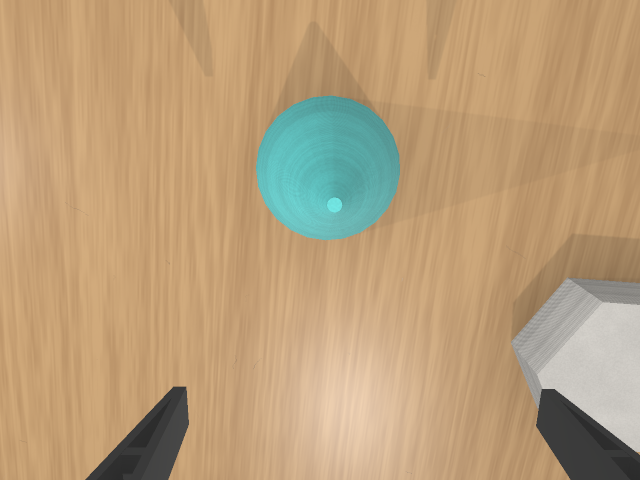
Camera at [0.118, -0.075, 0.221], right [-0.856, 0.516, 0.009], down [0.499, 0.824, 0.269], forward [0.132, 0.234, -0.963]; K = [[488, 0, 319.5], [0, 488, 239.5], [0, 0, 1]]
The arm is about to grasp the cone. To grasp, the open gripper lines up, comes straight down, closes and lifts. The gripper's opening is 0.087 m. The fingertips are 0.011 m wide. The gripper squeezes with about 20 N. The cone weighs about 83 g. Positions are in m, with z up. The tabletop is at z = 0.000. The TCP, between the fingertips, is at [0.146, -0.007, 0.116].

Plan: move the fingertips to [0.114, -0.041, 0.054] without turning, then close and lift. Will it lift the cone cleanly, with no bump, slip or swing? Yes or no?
Yes
